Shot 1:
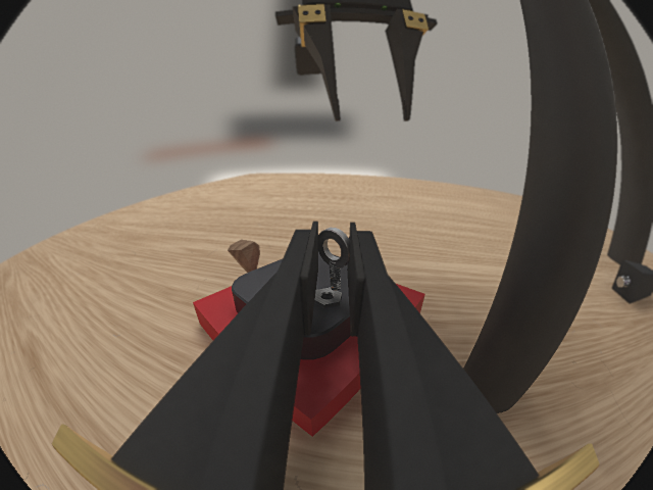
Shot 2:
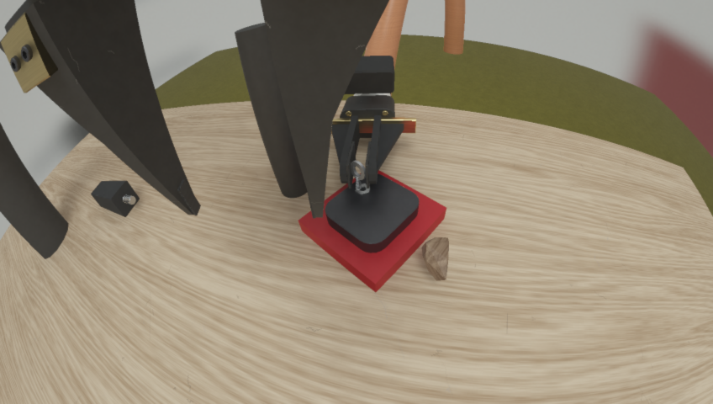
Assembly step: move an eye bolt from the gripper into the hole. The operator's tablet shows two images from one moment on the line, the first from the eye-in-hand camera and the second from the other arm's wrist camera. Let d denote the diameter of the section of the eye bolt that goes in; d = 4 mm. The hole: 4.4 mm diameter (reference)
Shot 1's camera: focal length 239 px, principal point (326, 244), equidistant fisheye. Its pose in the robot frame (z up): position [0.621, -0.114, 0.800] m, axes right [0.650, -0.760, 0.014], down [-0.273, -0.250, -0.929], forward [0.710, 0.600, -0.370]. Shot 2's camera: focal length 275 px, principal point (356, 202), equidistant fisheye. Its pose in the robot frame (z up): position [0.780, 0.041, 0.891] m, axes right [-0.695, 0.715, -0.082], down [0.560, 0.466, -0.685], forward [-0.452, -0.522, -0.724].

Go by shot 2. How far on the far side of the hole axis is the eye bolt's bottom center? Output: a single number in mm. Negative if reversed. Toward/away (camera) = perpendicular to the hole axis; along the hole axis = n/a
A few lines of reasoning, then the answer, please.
Shot 2: bottom at (358, 188), hole at (362, 188)
Shot 1: bottom at (335, 287), hole at (327, 295)
Let g be the gap along the axis, d the offset away from shot 2's camera, and s the offset to the right in shot 2
s ≈ -3.3 mm
In shot 2 it looks 0.7 mm out along the axis: 0.72 g + 0.69 d + 0.01 s = 0.7
In shot 1 it looks 2.9 mm out along the axis: 0.83 g - 0.55 d - 0.07 s = 2.9
Solving: g = 2.3 mm, d = -1.4 mm
Answer: -1.4
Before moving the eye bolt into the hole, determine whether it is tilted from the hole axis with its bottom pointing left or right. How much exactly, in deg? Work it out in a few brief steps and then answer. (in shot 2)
Bottom at (358, 188)
20 mm back along its center line: (358, 166)
If it were straight, that would be at (356, 167)
The difference has a component of 2.1 px right
At about 1.45 px/mm, that's 2.1 / 1.45 = 1.4 mm
Its top leans asin(1.4 / 20) = 4° that way, so its bottom points left
Answer: 4 deg left
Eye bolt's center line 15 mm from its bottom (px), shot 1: (334, 252)
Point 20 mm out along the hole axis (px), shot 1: (328, 245)
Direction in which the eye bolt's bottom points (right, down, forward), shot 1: [0.05, 0.91, 0.42]
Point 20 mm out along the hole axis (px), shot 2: (361, 168)
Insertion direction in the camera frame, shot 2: [0.08, 0.69, 0.72]
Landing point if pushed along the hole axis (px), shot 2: (358, 190)
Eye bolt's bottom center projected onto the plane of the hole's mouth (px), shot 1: (335, 293)
